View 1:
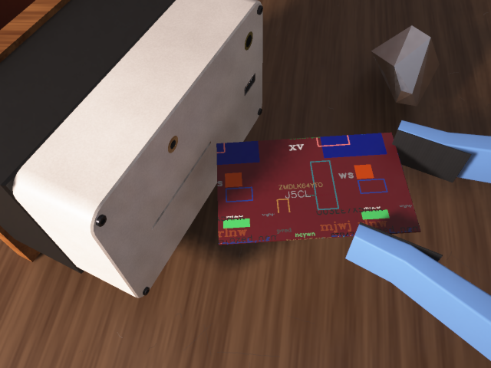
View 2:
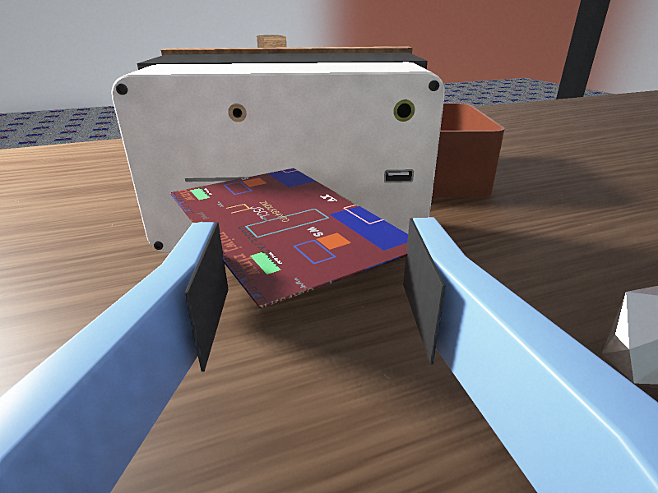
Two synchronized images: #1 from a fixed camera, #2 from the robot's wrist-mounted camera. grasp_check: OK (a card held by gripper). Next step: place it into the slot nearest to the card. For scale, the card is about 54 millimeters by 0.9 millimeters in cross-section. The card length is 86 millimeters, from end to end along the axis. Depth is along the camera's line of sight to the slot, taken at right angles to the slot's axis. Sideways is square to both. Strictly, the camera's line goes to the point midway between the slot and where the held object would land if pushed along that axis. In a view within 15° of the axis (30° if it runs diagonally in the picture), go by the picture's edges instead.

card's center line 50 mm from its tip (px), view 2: (291, 224)
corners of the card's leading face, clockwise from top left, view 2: (173, 191), (290, 168), (290, 170), (174, 193)
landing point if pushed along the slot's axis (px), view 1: (180, 175)

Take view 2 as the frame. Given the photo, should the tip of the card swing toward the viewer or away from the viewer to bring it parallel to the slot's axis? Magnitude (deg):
toward, 15°

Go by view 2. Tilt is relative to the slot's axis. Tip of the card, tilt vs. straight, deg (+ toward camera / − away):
-15°
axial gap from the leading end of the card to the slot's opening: 19.5 mm
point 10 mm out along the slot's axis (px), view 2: (241, 186)
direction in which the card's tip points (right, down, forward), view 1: [-1.00, 0.06, 0.00]
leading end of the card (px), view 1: (217, 190)
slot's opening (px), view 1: (183, 182)

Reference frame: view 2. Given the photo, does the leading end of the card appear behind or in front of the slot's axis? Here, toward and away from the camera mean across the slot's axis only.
in front
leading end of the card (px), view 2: (236, 180)
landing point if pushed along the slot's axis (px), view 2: (242, 165)
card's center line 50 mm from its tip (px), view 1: (326, 183)
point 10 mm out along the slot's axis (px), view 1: (201, 190)

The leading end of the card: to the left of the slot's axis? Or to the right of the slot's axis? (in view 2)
left

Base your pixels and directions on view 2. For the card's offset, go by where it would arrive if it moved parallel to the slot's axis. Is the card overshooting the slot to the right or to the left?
left
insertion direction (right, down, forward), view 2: [-0.04, -0.49, 0.87]
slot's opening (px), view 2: (244, 178)

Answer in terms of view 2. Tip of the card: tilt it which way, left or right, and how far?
26° to the right

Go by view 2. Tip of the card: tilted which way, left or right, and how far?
26° to the left
